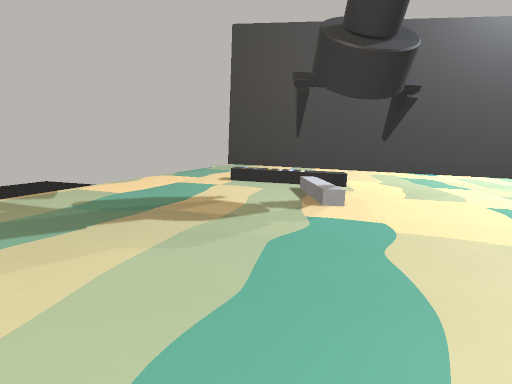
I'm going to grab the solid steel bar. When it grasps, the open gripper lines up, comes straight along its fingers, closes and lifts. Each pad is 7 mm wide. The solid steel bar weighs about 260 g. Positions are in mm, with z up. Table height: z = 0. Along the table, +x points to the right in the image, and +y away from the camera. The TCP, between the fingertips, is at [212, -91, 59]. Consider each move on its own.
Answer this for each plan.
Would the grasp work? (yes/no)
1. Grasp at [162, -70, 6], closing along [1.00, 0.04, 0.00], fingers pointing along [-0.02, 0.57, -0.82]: no
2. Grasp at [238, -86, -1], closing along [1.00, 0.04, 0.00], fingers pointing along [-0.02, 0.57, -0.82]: no
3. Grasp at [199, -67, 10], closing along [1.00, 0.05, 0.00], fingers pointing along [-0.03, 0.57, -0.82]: yes
